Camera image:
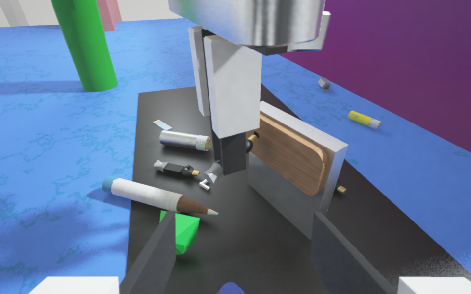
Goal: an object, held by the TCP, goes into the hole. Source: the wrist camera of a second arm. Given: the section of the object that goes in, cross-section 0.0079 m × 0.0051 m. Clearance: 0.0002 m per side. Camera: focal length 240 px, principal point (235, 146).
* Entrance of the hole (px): (256, 134)
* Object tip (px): (254, 137)
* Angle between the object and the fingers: 102°
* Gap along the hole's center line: 0.51 cm
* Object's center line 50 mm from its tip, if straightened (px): (207, 156)
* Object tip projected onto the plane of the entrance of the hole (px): (258, 135)
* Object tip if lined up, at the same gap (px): (252, 136)
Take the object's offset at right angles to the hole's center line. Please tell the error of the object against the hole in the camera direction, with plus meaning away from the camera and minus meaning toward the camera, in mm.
-3.7 mm
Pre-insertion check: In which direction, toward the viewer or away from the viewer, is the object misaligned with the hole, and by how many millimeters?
Toward the viewer, 3.7 mm
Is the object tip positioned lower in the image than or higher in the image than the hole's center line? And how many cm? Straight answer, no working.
Lower, 0.14 cm
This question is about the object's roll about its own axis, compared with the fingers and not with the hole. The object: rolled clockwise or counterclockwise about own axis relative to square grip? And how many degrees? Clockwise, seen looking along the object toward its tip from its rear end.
Can't tell exactly from this view: somewhere between 1° counterclockwise and 51° counterclockwise. I'd look again from closer, or from another side.
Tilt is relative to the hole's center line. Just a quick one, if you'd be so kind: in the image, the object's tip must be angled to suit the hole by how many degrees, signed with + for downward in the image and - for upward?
+16°
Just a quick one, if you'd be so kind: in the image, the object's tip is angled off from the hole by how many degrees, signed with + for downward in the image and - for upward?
-16°
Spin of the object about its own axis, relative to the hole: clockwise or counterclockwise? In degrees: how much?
Hard to tell from this view: somewhere between 15° counterclockwise and 65° counterclockwise. A closer look or another angle would help.
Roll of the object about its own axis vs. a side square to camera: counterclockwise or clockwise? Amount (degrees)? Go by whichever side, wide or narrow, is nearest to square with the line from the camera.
Hard to tell from this view: somewhere between 66° clockwise and 16° clockwise. A closer look or another angle would help.
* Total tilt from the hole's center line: 16°
